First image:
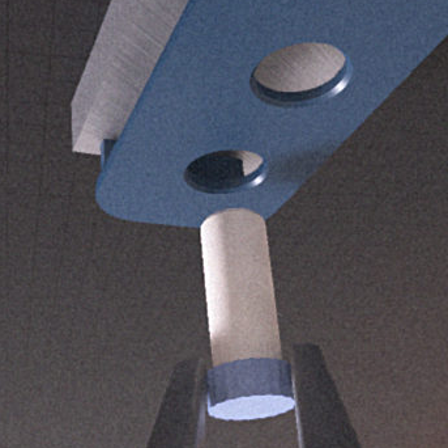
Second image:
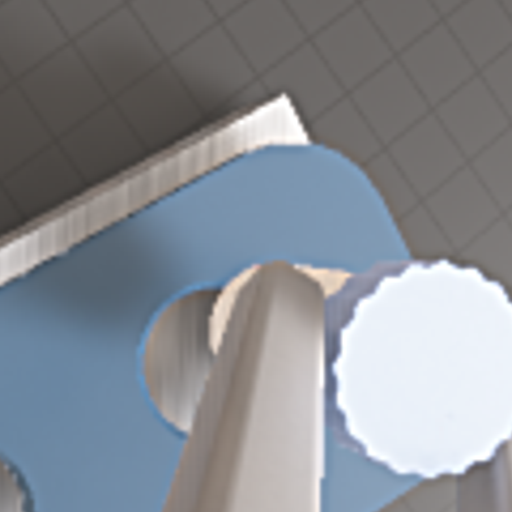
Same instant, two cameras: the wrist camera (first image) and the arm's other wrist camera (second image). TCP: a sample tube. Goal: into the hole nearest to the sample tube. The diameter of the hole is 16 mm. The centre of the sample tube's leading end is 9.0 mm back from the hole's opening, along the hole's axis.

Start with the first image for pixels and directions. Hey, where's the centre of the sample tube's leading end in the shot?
(232, 222)

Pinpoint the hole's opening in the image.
(226, 173)

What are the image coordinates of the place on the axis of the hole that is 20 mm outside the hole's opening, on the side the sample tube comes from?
(235, 262)

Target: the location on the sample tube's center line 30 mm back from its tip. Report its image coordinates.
(247, 360)

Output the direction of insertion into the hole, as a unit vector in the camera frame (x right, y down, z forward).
[-0.10, -0.93, 0.35]

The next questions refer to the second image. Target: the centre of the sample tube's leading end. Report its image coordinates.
(271, 329)

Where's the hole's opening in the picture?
(219, 363)

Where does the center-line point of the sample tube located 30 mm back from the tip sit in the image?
(389, 359)

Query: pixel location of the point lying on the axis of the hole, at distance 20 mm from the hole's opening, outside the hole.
(286, 379)

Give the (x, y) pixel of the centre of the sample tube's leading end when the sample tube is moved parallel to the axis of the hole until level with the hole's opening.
(242, 324)

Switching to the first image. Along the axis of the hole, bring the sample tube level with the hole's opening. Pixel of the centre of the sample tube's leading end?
(228, 184)

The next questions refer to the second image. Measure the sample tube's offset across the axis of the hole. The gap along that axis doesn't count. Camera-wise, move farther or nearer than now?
Nearer

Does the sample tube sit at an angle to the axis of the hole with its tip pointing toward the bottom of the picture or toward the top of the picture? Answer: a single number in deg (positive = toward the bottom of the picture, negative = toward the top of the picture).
-2

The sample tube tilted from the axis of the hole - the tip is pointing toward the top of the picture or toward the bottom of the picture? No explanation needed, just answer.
Up
